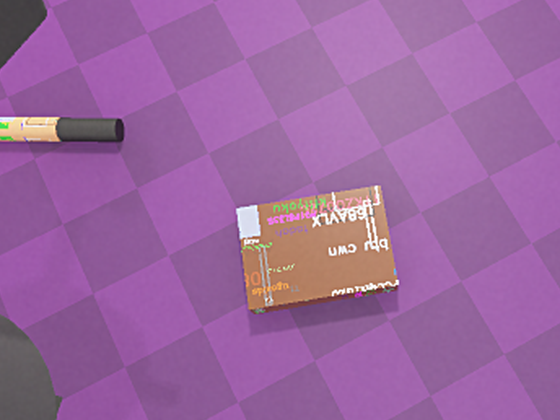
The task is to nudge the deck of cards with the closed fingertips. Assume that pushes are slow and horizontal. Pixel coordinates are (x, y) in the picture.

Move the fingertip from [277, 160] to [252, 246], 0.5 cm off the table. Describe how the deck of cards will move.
It slides, and turns counterclockwise by about 35° (seen from above).
